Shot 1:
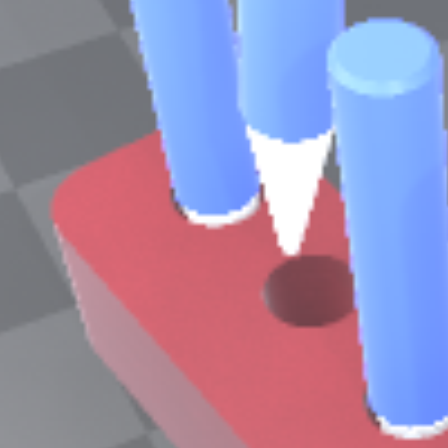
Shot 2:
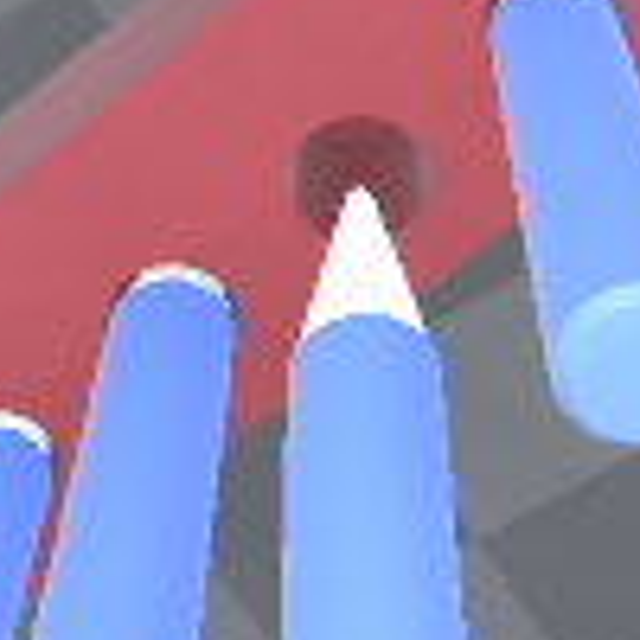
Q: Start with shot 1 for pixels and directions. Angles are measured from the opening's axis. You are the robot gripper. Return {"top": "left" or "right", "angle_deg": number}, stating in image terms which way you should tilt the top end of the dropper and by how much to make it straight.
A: {"top": "left", "angle_deg": 6}

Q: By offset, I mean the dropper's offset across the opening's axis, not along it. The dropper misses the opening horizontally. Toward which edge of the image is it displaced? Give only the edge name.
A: left

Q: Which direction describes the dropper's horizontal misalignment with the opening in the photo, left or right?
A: Left

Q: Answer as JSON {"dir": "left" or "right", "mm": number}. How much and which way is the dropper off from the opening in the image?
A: {"dir": "left", "mm": 2}
